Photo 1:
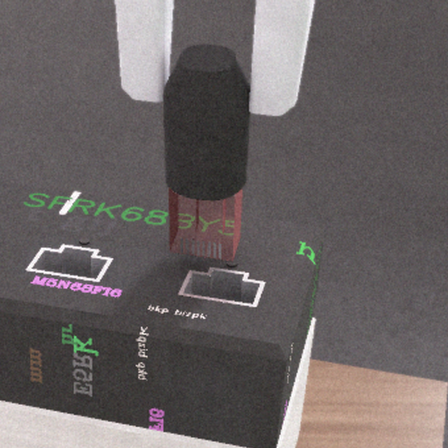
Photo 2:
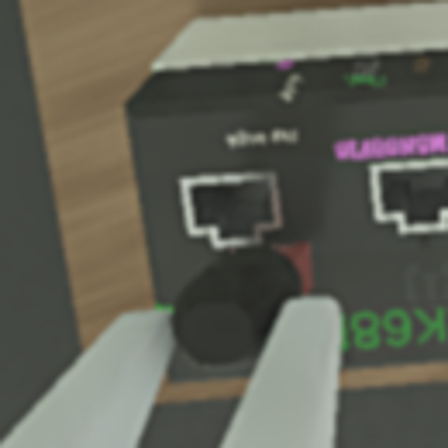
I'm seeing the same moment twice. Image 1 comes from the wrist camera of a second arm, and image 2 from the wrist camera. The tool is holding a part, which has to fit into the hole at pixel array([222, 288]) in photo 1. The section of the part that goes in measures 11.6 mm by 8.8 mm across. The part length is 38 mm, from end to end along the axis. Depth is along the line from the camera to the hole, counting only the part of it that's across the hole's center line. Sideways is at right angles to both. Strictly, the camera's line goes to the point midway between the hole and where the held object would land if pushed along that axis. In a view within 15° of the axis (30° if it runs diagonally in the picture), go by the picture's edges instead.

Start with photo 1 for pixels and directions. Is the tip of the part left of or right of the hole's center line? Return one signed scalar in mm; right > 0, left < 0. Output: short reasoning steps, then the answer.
Tip at (205, 245), hole at (222, 288)
Gap along the axis ≈ 2.5 mm
Pushed straight in, it lands at (204, 258)
Its miss has a component of 19.9 px left
Scale that way ≈ 5.59 px/mm
Offset = 19.9 / 5.59 = 3.6 mm
Answer: -3.6
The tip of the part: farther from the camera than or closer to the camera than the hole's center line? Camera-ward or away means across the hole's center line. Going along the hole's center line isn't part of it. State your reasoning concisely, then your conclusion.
Photo 1: tip at (205, 245), hole at (222, 288)
Photo 2: tip at (272, 266), hole at (231, 203)
Let g be the gap along the axis, d the offset away from photo 1's camera, and s the offset to the right in photo 1
s ≈ -3.6 mm
In photo 1 it looks 7.5 mm out along the axis: 0.86 g + 0.51 d + 0.01 s = 7.5
In photo 2 it looks 9.6 mm across the axis (right is positive): 0.67 d - 0.74 s = 9.6
Solving: g = 2.6 mm, d = 10.4 mm
Answer: Farther
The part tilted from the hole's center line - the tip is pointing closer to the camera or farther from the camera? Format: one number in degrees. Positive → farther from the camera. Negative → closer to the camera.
12
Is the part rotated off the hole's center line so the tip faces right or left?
Right
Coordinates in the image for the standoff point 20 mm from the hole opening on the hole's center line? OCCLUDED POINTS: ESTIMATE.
(230, 183)
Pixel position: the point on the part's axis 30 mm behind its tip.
(206, 103)
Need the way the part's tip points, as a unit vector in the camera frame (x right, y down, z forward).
[0.06, 0.66, 0.75]
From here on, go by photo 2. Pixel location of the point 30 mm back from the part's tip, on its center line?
(230, 317)
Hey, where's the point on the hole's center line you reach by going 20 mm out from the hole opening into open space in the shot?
(203, 258)
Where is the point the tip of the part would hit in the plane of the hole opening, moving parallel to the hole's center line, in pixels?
(275, 259)
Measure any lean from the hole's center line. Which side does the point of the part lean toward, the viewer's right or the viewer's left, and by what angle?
The viewer's right, 6°
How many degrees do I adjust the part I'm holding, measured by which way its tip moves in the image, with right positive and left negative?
-6°
